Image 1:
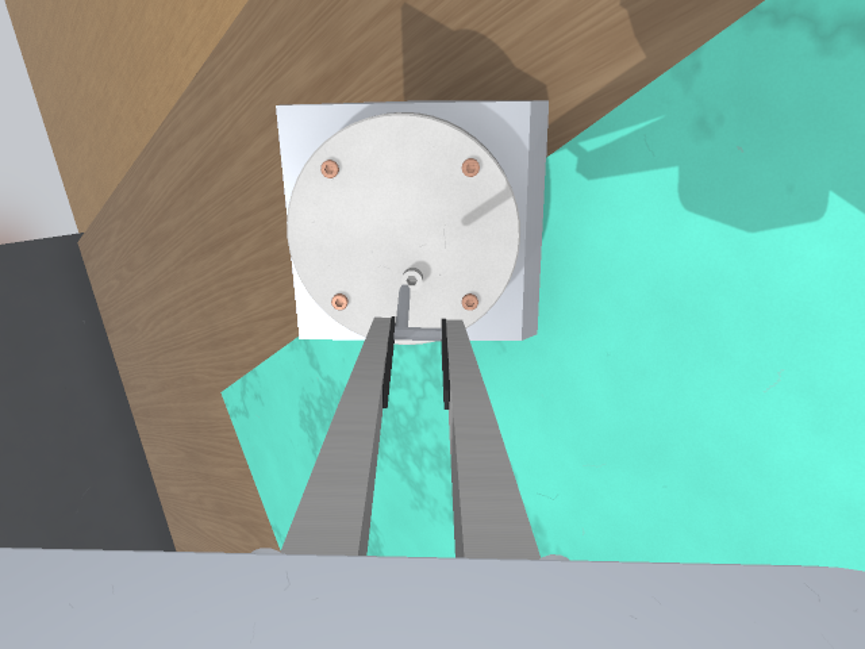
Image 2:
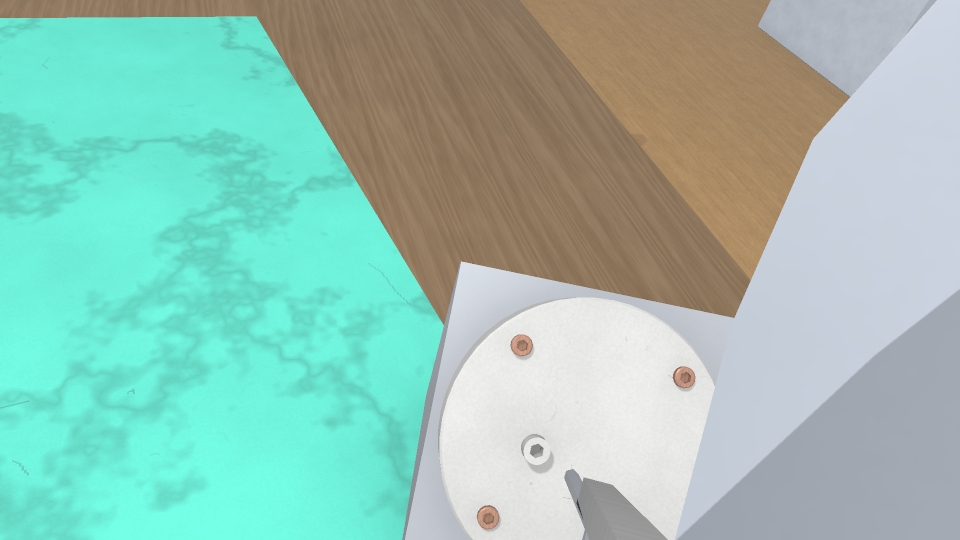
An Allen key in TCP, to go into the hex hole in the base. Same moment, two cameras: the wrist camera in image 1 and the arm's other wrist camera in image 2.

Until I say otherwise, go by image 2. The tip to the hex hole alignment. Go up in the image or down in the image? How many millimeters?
0.7 mm up

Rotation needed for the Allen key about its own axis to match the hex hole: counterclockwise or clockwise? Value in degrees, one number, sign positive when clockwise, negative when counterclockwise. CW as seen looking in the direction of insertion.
-3

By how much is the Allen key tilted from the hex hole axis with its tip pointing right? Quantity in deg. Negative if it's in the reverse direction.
+5
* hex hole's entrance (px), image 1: [411, 280]
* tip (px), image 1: [404, 288]
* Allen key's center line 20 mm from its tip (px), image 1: [402, 315]
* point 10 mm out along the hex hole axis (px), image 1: [409, 289]
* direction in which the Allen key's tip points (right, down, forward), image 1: [-0.01, -0.44, 0.90]
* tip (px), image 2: [571, 475]
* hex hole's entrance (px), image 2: [537, 451]
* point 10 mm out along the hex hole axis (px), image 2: [544, 460]
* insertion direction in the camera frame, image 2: [-0.10, 0.04, 0.99]
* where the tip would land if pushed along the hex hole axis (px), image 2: [551, 453]
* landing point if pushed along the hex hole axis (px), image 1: [411, 269]
